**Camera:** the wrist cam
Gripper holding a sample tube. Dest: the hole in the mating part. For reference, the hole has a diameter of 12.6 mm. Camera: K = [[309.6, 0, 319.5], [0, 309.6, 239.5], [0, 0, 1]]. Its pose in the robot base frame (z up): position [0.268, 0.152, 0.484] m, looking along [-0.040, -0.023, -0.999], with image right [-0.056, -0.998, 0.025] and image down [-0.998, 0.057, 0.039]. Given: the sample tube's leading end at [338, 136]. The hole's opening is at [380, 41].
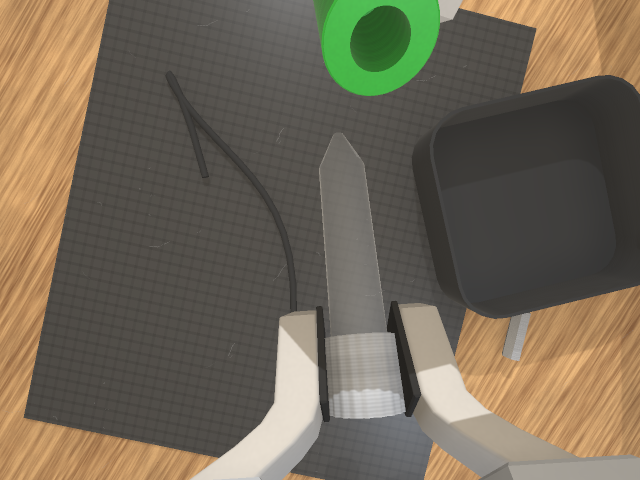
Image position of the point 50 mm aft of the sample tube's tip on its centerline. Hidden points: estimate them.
[358, 330]
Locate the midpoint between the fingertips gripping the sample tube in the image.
[356, 317]
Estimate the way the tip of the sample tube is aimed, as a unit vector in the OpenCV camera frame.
[-0.06, -0.93, 0.37]
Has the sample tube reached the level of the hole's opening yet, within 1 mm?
yes
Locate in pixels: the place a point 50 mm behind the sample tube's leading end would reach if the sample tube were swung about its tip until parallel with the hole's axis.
[370, 317]
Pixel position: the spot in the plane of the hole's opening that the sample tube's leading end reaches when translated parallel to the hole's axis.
[338, 135]
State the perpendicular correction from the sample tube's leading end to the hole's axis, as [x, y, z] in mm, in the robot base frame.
[13.5, -8.0, 18.1]
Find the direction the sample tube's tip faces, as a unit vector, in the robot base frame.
[0.91, 0.00, -0.41]
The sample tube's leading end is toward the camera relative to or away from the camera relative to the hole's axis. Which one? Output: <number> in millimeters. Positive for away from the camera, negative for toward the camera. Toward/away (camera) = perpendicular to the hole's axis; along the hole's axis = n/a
+18.9
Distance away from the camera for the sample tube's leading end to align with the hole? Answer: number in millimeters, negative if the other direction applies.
-18.9
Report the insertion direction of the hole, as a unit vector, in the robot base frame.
[0.81, 0.02, -0.59]
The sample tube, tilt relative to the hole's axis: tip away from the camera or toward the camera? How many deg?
toward, 11°
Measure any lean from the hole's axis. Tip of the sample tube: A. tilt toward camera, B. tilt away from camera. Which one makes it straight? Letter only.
B
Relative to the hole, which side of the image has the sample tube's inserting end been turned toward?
Right
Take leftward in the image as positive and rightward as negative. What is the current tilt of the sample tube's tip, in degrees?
-5°
